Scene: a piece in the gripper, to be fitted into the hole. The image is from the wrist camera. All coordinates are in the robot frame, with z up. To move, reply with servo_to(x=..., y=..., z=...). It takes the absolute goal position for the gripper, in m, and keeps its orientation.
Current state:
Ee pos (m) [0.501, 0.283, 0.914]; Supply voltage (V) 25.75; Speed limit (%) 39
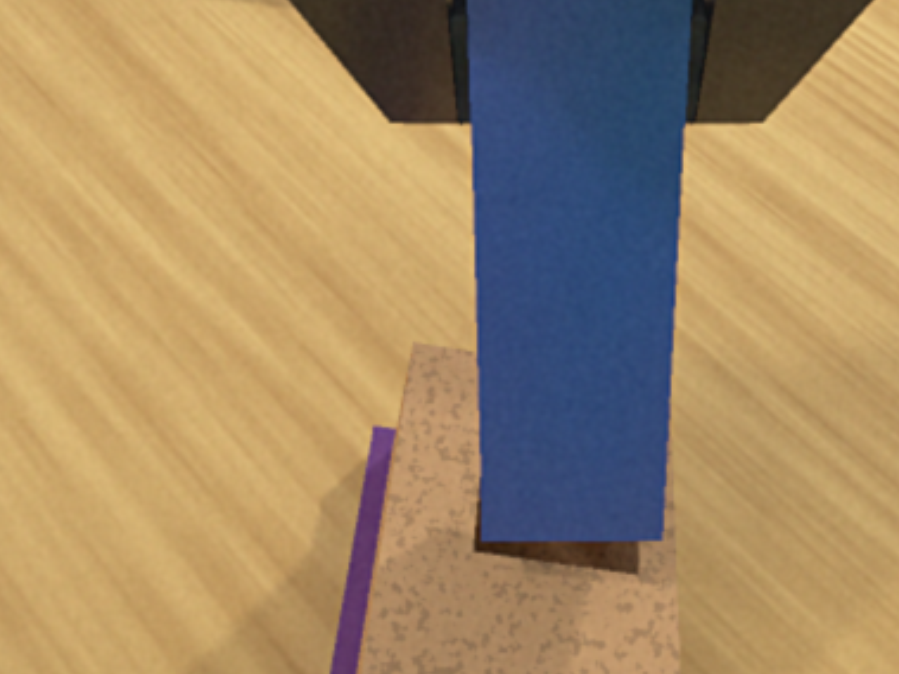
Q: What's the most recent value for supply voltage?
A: 25.75 V

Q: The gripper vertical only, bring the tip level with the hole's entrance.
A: servo_to(x=0.501, y=0.283, z=0.905)
